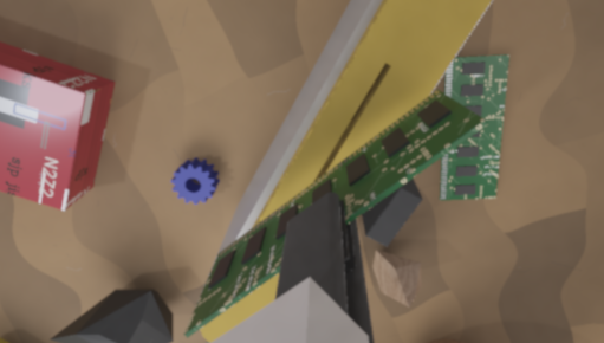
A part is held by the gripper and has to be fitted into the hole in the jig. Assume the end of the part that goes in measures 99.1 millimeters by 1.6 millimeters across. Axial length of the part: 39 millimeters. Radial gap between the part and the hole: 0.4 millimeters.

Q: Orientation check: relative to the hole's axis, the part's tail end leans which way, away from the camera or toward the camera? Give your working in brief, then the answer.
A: If it were straight, the part would be seen about 26° from end-on
It's seen about 24° from end-on
Its tail end leans 26 - 24 = 2° toward the camera, so its leading end points away from the camera
Final answer: Toward
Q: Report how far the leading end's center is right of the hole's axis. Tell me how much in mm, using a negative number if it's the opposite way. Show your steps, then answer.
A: Leading end at [323, 177], hole at [317, 181]
Gap along the axis ≈ 5.6 mm
Pushed straight in, it lands at [323, 170]
Its miss has a component of 5.8 px right
Scale that way ≈ 2.7 px/mm
Offset = 5.8 / 2.7 = 2.1 mm
Final answer: +2.1
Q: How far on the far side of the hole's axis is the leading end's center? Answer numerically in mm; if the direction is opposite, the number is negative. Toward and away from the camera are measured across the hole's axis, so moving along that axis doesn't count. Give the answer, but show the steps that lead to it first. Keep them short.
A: Leading end at [323, 177], hole at [317, 181]
Gap along the axis ≈ 5.6 mm
Pushed straight in, it lands at [323, 170]
Its miss has a component of 10.9 px toward the camera
Scale that way ≈ 2.45 px/mm
Offset = 10.9 / 2.45 = 4.4 mm
Final answer: -4.4
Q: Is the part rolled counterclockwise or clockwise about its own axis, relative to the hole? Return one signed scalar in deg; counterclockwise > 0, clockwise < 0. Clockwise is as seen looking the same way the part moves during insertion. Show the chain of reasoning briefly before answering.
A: Across its leading end, its midline runs from [225, 249] to [432, 95]
Matched to the hole, that would run from [263, 276] to [392, 60]
So it's rolled about 22° clockwise
Final answer: -22
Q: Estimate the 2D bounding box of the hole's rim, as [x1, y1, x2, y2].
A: [257, 67, 388, 275]
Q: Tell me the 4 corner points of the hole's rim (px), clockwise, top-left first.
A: [382, 67], [388, 71], [263, 275], [257, 273]
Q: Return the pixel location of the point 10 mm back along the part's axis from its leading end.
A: [323, 189]
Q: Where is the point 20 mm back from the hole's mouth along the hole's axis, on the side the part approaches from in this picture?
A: [316, 209]
